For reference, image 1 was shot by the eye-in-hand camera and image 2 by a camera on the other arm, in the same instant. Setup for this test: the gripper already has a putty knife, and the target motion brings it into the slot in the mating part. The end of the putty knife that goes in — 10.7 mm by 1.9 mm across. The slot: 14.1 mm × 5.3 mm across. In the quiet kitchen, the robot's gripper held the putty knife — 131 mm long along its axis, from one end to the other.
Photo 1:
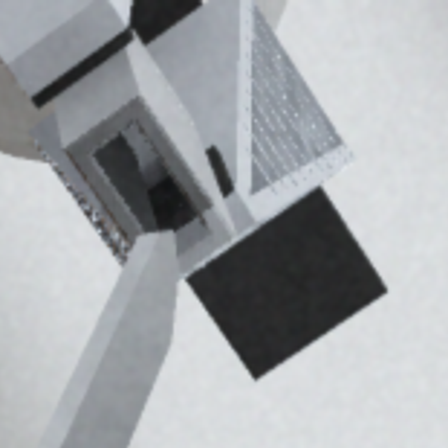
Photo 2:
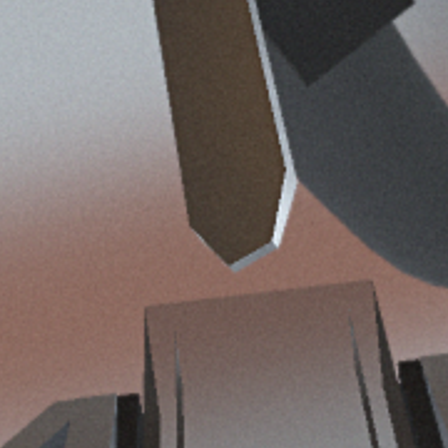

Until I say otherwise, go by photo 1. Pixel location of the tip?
(171, 253)

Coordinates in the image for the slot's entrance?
(151, 195)

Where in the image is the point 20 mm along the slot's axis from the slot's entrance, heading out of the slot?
(168, 253)

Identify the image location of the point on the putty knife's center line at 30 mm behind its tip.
(106, 399)

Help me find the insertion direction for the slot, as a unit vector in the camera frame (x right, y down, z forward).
[-0.04, -0.48, 0.88]

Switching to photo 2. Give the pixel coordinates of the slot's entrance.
(265, 344)

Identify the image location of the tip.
(253, 257)

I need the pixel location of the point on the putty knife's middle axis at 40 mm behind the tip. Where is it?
(207, 23)

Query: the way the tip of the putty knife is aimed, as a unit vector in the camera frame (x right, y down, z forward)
[0.19, 0.64, -0.74]

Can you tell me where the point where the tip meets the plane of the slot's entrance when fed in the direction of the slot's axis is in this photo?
(264, 348)

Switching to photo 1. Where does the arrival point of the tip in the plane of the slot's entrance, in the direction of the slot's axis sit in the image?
(153, 193)

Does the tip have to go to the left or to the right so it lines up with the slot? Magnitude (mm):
left, 0.2 mm

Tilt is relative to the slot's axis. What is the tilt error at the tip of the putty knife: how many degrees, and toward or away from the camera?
3° toward the camera

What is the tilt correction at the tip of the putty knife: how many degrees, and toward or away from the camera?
3° away from the camera

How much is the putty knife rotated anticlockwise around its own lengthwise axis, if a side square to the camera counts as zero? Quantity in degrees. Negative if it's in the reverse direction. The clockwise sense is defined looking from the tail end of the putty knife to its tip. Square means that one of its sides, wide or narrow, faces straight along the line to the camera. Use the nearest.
29

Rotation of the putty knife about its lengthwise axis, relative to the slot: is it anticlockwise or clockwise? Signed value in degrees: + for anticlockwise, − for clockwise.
-28

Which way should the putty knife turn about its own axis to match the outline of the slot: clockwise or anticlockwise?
anticlockwise

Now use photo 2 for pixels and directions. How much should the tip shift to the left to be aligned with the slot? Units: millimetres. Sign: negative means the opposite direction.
-0.1
